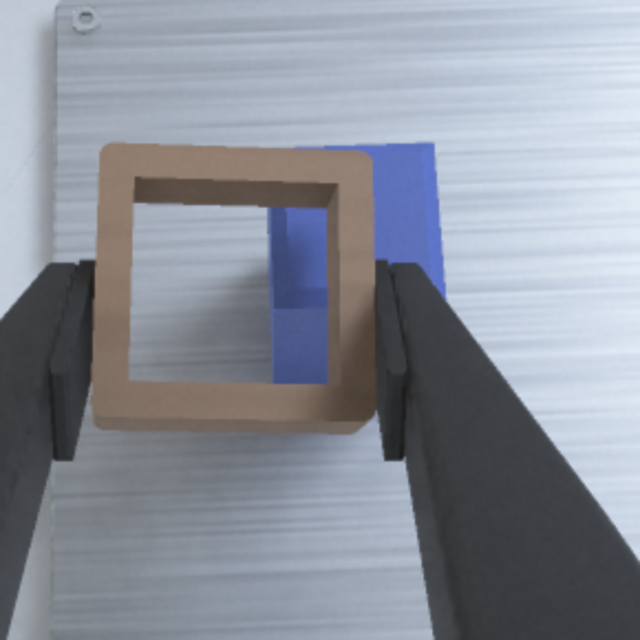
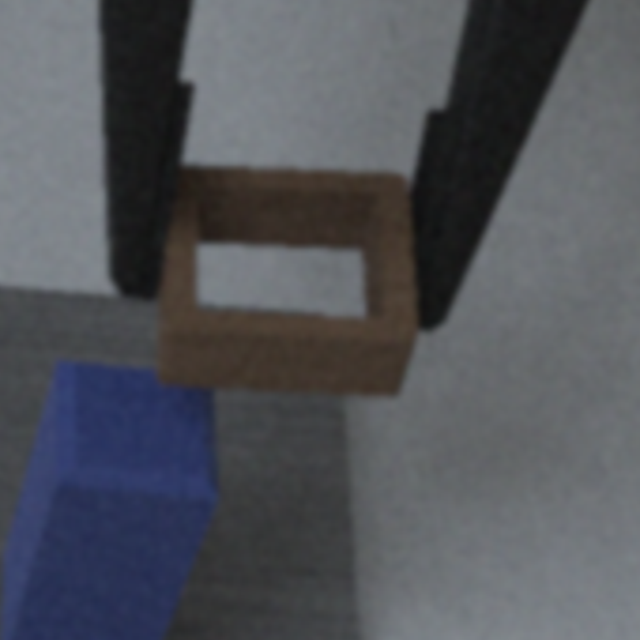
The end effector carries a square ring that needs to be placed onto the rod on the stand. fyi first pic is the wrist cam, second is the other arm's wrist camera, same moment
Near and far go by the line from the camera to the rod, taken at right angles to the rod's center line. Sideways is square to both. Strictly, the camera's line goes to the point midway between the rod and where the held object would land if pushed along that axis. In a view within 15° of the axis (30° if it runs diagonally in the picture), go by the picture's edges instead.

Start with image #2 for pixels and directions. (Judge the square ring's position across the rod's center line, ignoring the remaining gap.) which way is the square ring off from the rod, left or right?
right
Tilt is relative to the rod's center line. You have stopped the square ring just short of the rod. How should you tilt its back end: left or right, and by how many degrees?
Right, 6°
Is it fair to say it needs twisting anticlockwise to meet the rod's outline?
Yes
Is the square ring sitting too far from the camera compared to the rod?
Yes
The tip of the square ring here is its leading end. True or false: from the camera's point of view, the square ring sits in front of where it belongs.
False
